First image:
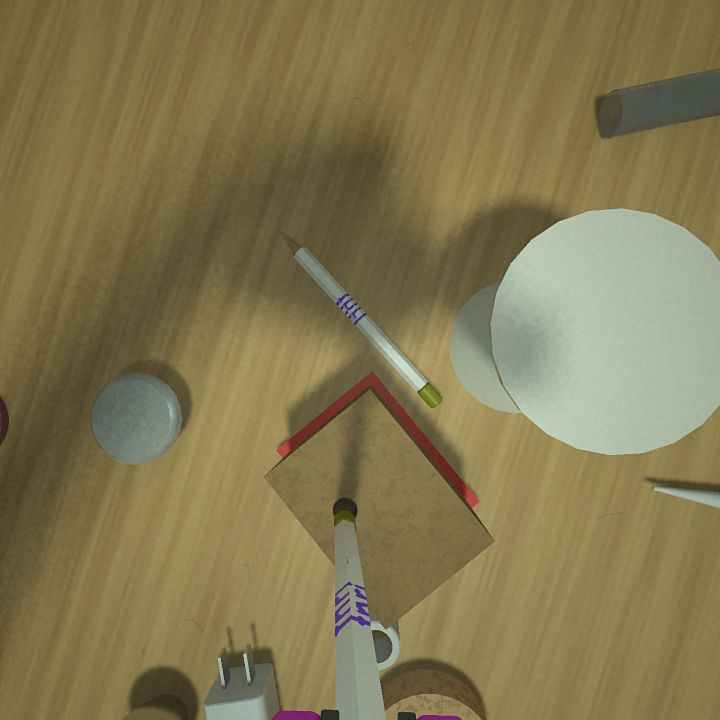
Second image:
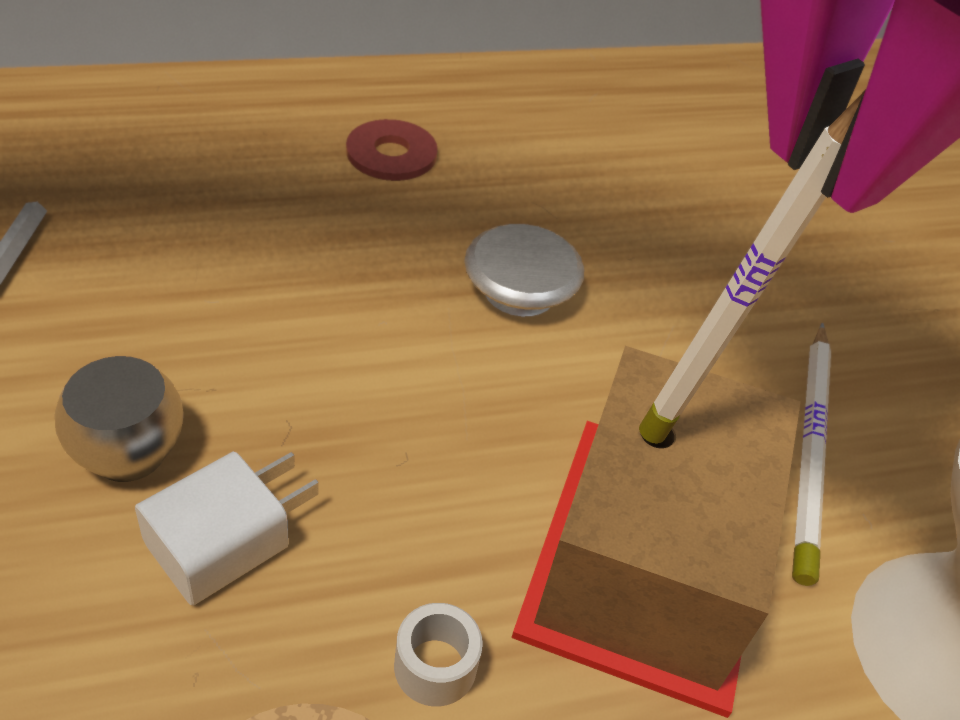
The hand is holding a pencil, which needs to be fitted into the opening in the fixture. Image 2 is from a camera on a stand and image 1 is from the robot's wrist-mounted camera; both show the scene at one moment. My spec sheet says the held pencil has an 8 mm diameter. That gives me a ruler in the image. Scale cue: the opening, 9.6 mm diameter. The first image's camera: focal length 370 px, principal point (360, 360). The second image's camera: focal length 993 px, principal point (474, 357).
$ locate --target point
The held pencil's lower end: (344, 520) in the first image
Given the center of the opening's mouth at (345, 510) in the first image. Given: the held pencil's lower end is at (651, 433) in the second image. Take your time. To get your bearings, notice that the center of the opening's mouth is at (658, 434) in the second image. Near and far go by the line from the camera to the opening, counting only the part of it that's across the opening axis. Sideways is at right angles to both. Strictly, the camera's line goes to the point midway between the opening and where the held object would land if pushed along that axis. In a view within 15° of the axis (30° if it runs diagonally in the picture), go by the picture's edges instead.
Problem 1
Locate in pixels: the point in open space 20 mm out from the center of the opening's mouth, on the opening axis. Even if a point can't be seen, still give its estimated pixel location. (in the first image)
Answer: (340, 533)
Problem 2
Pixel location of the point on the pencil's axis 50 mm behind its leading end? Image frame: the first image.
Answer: (349, 583)
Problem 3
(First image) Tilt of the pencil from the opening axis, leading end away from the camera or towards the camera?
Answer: Away
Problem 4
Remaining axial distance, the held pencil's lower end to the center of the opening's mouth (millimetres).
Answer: 1.7 mm
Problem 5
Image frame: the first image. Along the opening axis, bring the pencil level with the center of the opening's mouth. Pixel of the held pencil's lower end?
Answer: (344, 518)
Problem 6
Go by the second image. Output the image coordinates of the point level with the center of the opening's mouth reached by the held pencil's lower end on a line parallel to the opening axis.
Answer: (649, 437)
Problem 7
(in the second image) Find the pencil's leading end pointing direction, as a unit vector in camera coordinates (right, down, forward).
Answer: [-0.24, 0.63, 0.74]
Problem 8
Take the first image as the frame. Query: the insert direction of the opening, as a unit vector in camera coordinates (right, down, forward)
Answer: [0.04, 0.02, 1.00]
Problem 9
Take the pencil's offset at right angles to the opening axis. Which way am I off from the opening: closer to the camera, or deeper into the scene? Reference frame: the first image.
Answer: Deeper into the scene.
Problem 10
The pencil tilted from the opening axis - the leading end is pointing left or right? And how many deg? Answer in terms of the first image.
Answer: Left, 5.0°
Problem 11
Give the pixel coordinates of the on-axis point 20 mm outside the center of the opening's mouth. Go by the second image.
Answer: (676, 387)
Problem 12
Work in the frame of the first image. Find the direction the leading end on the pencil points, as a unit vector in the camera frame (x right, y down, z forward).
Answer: [-0.07, 0.11, 0.99]
